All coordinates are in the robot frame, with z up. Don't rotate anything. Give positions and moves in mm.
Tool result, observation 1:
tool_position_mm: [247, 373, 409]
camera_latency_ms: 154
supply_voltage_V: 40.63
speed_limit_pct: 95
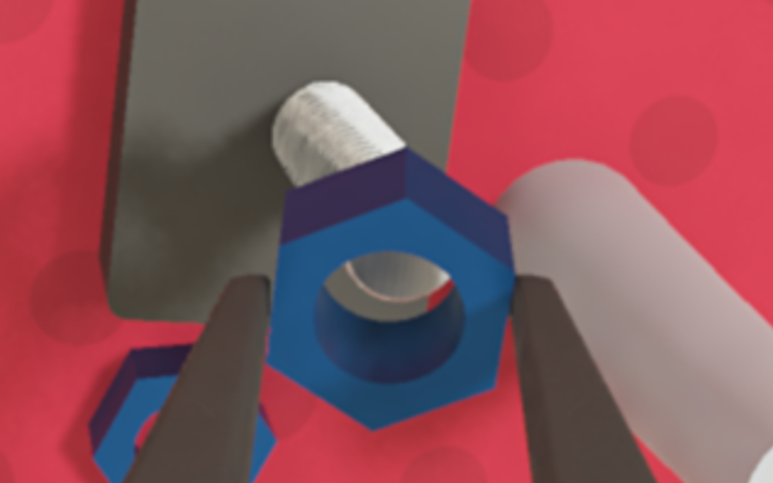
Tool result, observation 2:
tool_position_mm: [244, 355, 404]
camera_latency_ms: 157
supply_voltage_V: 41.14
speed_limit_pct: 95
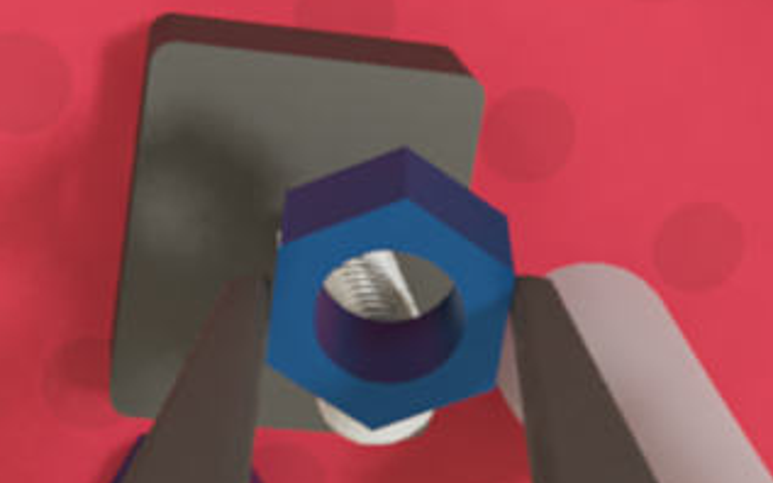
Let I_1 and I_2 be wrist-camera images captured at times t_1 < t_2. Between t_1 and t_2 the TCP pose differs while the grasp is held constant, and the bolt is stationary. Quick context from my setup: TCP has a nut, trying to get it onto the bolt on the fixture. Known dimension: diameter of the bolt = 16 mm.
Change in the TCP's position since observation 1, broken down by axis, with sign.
[-3, -18, -5]
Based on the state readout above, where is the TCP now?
[244, 355, 404]
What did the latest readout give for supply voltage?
41.14 V
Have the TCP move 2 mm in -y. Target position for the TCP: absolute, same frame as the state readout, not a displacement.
[244, 353, 404]
